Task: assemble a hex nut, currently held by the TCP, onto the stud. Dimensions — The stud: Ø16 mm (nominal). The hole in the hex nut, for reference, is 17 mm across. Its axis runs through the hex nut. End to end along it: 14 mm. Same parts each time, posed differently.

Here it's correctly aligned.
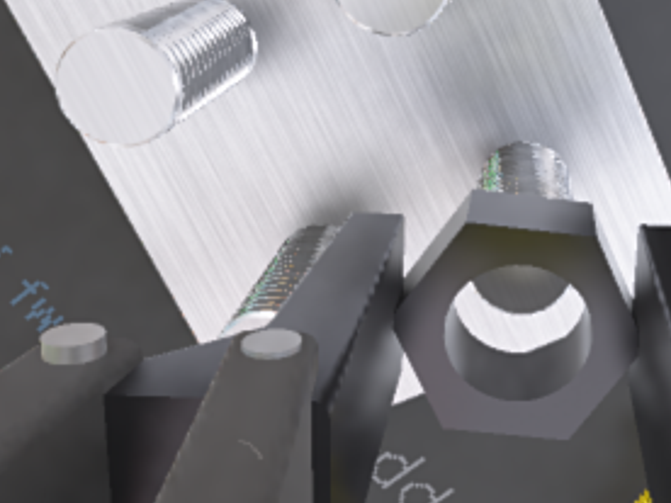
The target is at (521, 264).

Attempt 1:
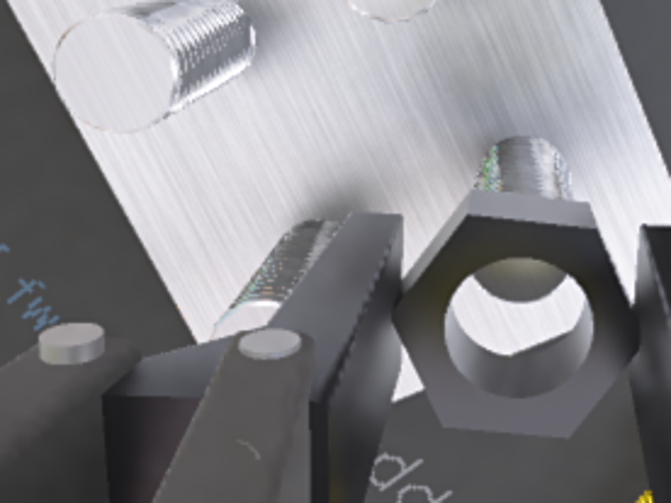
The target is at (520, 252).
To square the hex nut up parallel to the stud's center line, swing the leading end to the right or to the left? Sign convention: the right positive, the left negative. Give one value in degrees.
1
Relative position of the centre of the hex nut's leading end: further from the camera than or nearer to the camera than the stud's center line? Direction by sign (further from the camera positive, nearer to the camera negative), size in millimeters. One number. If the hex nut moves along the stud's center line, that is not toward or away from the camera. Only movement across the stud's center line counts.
2
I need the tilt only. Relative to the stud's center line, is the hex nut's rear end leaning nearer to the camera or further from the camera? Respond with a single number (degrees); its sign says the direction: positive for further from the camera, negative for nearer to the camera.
-3
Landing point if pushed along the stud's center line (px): (519, 267)
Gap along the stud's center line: 10 mm

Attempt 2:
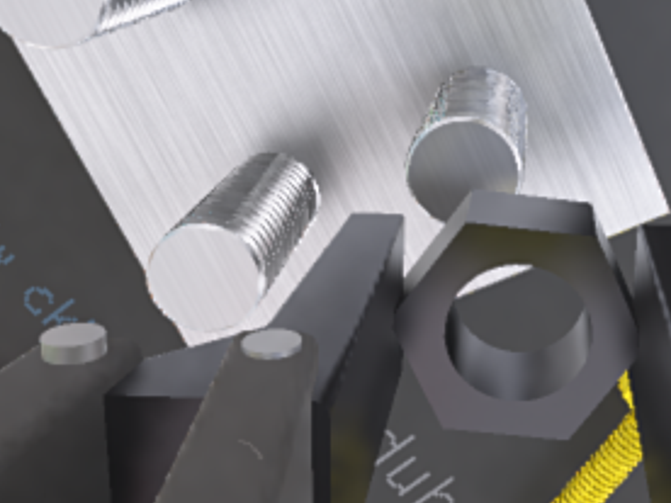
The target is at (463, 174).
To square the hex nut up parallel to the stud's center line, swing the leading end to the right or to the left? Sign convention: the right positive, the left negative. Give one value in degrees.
0
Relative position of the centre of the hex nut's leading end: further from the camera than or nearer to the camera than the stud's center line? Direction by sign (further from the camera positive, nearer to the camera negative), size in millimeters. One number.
11
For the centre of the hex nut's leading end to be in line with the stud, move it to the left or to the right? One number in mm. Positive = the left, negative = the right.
9
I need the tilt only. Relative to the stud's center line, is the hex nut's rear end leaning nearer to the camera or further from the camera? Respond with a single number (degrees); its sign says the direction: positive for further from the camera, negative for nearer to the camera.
0
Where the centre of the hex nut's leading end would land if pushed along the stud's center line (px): (521, 264)
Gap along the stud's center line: 10 mm

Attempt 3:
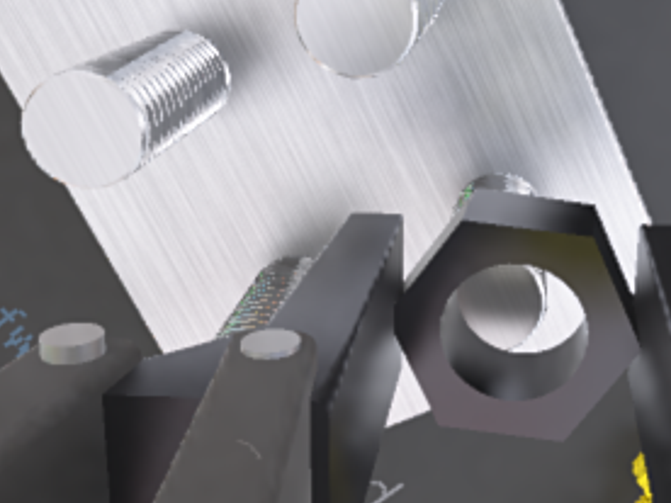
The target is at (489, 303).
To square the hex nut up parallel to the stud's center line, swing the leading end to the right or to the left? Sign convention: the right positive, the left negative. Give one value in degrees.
-4
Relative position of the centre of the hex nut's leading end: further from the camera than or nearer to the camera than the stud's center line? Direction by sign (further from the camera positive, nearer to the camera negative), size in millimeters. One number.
-6
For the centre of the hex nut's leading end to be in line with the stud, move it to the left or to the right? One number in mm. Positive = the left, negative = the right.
4
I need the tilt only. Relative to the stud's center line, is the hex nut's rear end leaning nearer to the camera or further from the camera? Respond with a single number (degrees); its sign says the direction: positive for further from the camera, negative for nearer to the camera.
0
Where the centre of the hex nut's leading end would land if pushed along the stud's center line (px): (524, 266)
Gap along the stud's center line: 9 mm

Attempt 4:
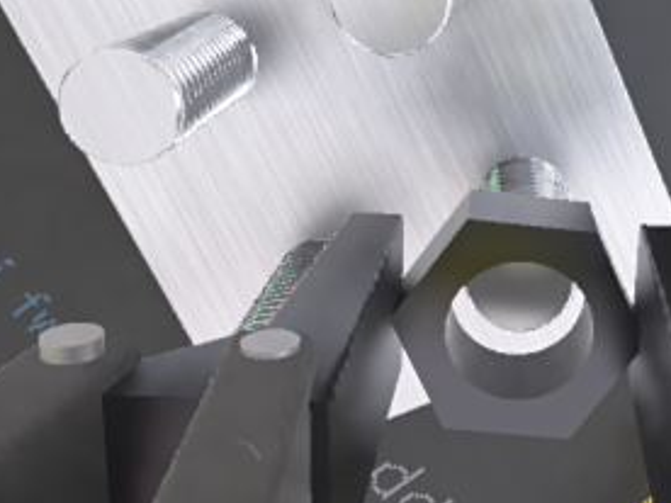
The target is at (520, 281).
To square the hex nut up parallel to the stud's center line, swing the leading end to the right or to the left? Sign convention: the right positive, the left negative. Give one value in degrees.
2
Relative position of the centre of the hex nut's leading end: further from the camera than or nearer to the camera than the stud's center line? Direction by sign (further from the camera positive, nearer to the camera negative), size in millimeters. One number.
-3
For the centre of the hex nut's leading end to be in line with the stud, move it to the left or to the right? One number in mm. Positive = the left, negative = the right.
0
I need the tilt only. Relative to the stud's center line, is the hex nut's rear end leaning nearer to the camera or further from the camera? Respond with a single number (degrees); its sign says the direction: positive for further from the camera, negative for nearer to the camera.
-2
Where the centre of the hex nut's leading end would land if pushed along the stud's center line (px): (519, 263)
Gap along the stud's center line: 10 mm

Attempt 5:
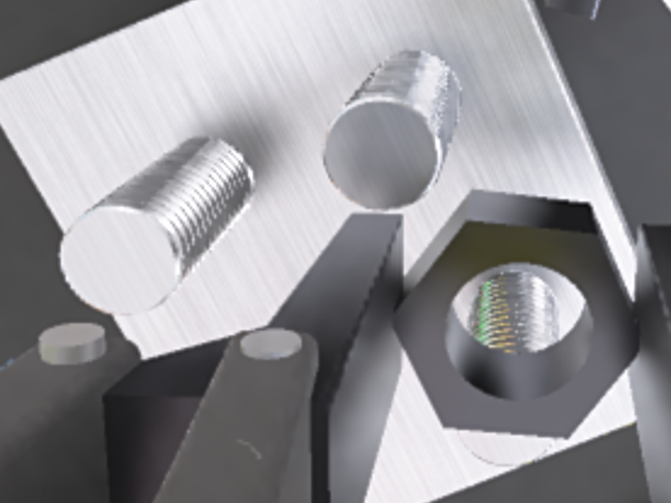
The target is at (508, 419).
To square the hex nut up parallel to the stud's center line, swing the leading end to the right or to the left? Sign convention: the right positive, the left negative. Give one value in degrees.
1
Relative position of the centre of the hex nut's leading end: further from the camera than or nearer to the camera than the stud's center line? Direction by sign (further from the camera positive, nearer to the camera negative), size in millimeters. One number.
-23
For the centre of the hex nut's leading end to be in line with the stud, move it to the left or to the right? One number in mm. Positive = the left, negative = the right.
1
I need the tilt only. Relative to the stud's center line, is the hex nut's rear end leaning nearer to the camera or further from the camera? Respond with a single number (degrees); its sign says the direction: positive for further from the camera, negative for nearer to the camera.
-1
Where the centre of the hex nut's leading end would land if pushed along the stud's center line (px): (520, 266)
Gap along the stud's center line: 9 mm

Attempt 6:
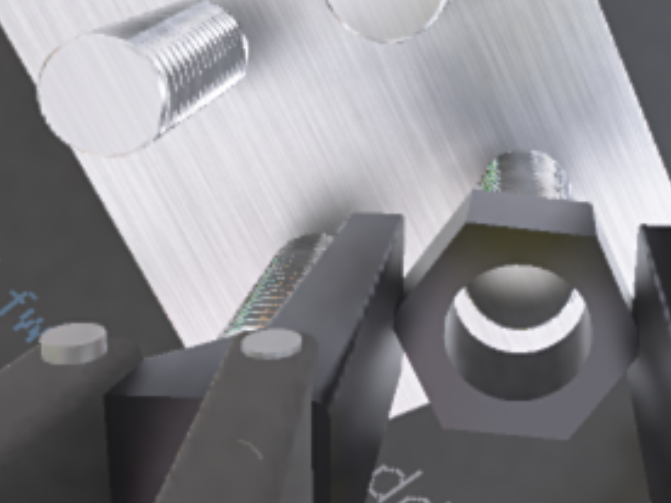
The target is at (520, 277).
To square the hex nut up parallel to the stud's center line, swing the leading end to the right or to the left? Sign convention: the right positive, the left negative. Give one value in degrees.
0
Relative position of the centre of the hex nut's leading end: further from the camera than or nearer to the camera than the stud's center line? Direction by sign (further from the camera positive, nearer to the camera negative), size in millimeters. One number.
0
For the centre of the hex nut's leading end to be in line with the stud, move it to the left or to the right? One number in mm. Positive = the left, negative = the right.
0
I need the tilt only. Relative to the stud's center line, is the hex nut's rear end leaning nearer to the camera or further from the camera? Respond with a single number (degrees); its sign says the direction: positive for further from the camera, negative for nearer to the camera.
0
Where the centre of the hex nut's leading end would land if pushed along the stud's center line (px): (520, 276)
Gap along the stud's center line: 5 mm

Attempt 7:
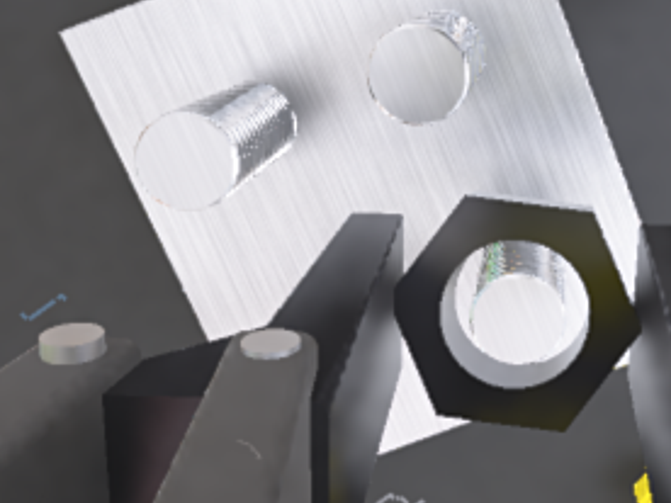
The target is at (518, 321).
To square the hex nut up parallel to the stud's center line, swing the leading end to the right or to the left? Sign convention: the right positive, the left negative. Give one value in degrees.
-3
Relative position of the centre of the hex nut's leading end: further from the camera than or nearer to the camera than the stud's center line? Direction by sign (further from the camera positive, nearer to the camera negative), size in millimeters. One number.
-14
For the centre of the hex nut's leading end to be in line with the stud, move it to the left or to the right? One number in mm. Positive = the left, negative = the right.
0
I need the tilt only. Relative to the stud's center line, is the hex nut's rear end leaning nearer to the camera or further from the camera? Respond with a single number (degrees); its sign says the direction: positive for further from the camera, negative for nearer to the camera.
-10
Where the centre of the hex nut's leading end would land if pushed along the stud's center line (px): (527, 234)
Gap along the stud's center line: 32 mm
